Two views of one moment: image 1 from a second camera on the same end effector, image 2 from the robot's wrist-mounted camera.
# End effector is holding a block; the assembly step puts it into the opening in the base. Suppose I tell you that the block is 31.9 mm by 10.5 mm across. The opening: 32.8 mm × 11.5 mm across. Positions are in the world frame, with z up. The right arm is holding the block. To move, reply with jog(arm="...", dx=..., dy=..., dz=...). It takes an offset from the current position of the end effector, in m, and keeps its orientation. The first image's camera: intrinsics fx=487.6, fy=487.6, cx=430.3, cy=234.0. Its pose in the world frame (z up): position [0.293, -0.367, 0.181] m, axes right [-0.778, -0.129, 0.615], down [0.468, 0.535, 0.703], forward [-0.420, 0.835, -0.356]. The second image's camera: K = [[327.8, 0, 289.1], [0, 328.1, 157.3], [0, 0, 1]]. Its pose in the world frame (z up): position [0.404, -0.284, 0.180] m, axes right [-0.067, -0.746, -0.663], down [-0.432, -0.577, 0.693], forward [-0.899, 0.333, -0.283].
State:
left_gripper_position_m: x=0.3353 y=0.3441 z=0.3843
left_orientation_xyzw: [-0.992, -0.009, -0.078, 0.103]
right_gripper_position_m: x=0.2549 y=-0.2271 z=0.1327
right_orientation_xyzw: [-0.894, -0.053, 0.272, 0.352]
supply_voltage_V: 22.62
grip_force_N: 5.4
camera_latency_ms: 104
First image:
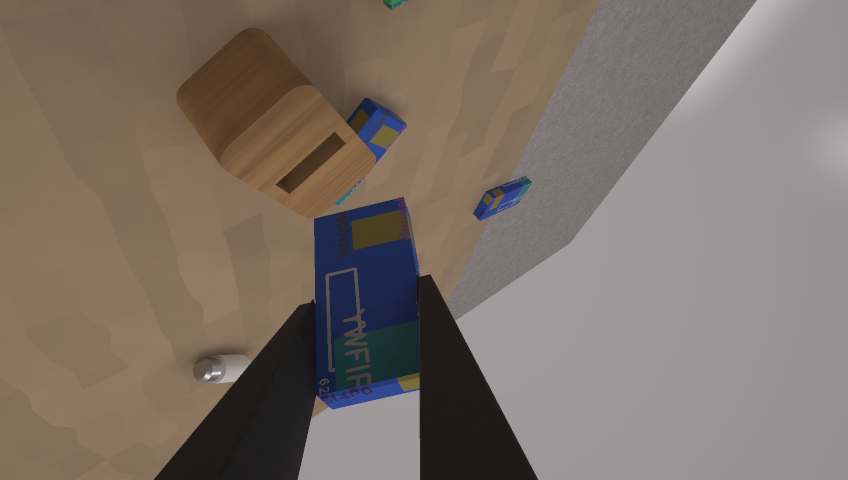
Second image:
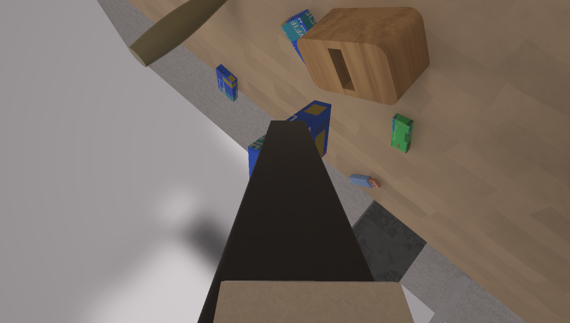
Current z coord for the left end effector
0.3843 m
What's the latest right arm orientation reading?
[-0.894, -0.053, 0.272, 0.352]
